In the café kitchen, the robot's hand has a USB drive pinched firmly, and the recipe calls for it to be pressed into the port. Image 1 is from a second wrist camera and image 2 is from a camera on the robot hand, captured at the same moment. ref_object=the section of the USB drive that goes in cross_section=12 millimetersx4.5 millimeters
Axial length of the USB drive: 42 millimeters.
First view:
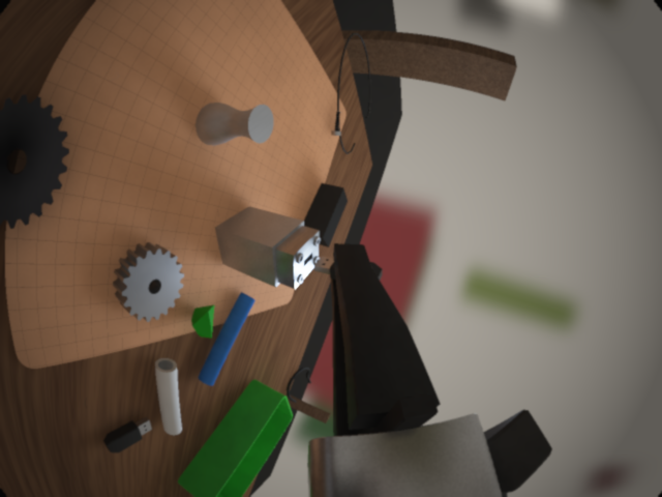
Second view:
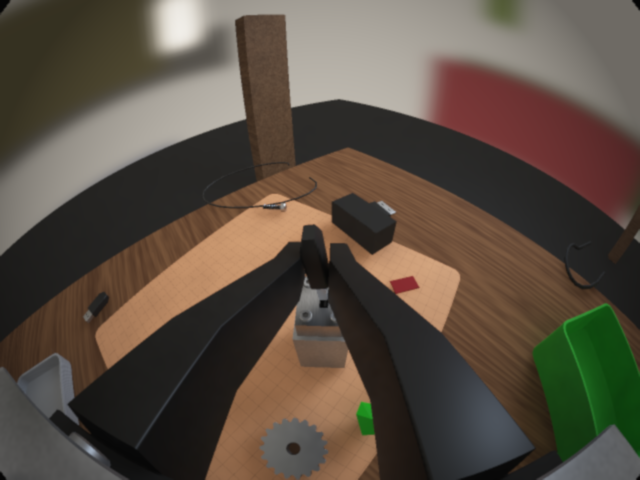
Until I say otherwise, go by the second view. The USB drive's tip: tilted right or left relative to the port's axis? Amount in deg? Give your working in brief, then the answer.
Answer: Tip at (323, 290)
30 mm back along its center line: (313, 252)
If it were straight, that would be at (322, 252)
The difference has a component of 8.9 px left
At about 2.23 px/mm, that's 8.9 / 2.23 = 4.0 mm
Its tail end leans asin(4.0 / 30) = 8° that way, so its tip points right
Answer: 8° right

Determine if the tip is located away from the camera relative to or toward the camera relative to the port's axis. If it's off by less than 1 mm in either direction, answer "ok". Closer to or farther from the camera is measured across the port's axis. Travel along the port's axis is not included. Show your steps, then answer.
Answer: The second view: tip at (323, 290), port at (323, 298)
The first view: tip at (318, 263), port at (308, 259)
Let g be the gap along the axis, d the offset away from the second view's camera, and s the offset to the right in the second view
s ≈ 0.0 mm
In the second view it looks 4.1 mm out along the axis: 0.55 g + 0.83 d = 4.1
In the first view it looks 7.0 mm out along the axis: 0.92 g + 0.28 d + 0.26 s = 7.0
Solving: g = 7.6 mm, d = -0.1 mm
Answer: ok

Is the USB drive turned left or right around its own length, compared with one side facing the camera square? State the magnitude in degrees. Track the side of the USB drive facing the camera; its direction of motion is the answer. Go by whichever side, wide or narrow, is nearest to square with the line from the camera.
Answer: 14° left

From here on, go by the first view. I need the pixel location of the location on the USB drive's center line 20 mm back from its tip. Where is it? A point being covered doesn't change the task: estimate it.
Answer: (346, 269)

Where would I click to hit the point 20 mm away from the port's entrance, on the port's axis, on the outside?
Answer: (335, 268)

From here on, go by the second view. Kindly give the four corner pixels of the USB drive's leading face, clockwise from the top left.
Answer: (320, 282), (328, 281), (327, 299), (319, 300)

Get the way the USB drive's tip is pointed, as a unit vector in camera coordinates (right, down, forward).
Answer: [0.15, 0.72, 0.68]

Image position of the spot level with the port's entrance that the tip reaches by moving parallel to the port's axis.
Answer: (323, 298)

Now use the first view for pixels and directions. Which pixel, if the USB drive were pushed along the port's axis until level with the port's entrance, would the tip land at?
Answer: (307, 259)
